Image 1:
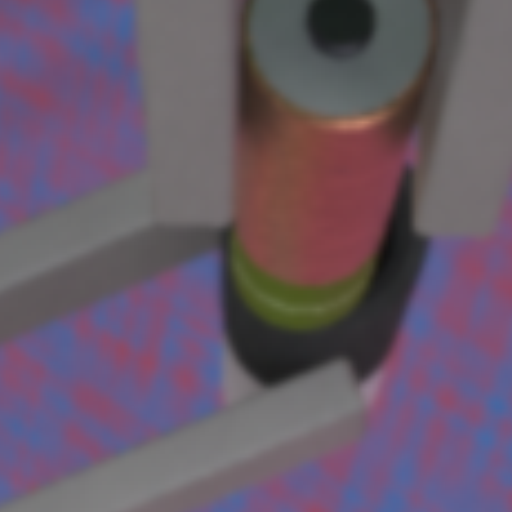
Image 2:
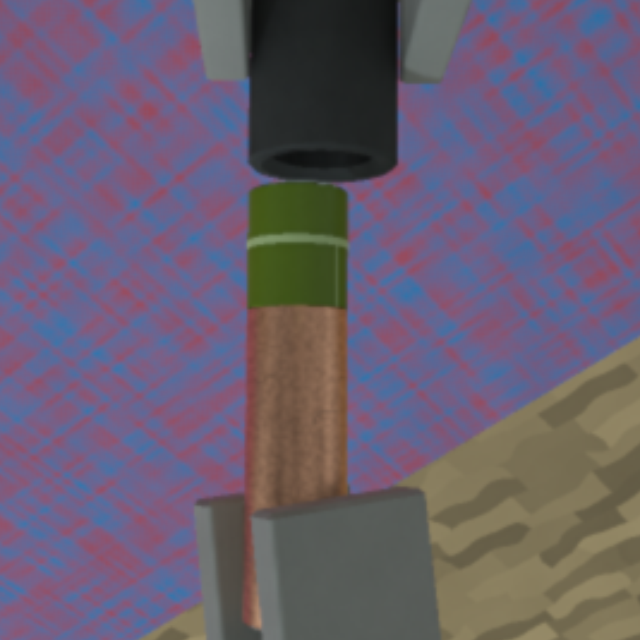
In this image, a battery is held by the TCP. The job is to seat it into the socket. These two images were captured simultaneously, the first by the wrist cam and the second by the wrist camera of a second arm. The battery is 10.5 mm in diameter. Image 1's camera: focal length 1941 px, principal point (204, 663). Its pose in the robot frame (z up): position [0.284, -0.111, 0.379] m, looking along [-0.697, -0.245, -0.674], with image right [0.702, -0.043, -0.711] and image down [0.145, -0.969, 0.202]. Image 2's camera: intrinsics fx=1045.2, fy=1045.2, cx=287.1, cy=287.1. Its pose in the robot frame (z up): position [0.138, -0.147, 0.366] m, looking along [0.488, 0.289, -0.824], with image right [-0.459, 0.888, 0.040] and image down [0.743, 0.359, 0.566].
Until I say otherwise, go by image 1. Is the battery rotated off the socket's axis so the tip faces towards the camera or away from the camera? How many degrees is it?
Towards, 1°

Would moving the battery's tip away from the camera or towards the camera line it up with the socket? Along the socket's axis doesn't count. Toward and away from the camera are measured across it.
Away

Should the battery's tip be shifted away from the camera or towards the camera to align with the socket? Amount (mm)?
Away, 3.9 mm

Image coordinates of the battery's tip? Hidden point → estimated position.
(301, 261)

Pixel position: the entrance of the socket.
(325, 226)

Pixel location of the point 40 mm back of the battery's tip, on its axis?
(335, 56)

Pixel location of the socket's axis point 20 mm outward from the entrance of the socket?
(340, 140)

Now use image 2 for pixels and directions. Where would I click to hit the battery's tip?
(298, 190)

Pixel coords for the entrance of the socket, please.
(322, 166)

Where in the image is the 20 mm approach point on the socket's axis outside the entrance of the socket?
(320, 351)

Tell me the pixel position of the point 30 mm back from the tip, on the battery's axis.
(296, 481)

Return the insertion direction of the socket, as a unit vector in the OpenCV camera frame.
[0.02, -0.99, 0.13]

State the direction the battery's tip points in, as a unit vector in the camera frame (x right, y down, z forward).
[0.01, -0.99, 0.12]

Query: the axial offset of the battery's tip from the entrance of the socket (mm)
3.4 mm

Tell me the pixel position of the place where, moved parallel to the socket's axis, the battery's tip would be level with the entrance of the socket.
(298, 158)

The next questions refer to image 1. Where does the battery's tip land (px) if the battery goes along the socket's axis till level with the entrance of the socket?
(299, 273)

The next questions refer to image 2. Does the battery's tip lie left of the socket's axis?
Yes

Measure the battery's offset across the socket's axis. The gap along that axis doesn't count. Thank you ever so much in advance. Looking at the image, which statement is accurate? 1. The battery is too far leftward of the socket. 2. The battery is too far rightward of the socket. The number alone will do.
1
